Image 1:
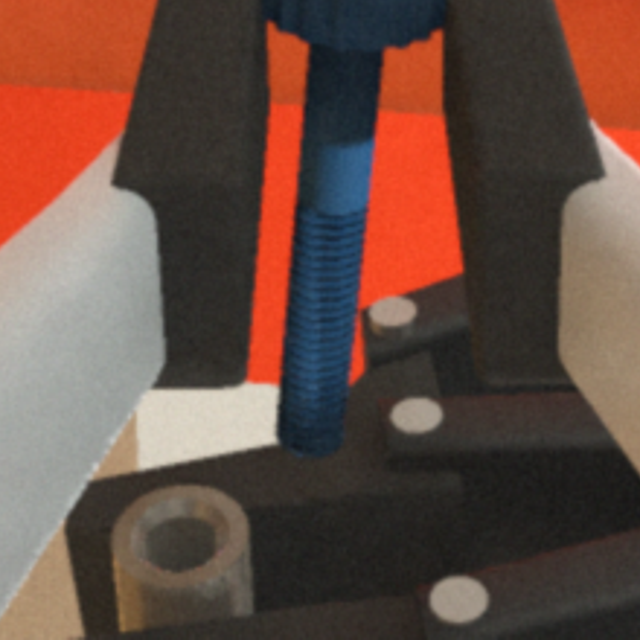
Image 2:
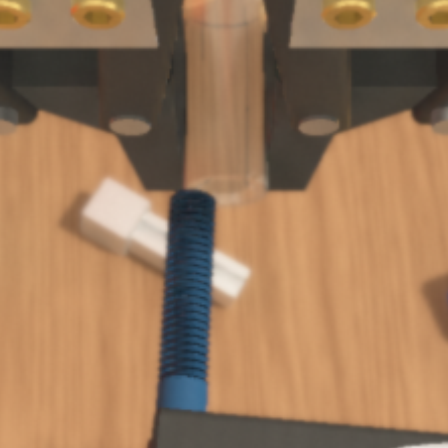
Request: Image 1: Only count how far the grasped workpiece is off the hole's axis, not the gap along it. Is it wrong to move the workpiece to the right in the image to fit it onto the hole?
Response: Yes
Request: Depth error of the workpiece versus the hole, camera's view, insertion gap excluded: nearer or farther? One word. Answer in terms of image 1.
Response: farther
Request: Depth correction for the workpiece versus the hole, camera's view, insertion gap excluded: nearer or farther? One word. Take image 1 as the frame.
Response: nearer
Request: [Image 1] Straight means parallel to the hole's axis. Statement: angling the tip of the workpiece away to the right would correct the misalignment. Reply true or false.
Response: true
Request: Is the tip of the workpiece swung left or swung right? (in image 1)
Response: It's swung left.
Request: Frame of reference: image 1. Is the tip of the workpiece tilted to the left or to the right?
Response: The tip is tilted to the left.
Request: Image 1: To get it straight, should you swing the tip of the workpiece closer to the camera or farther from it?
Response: farther
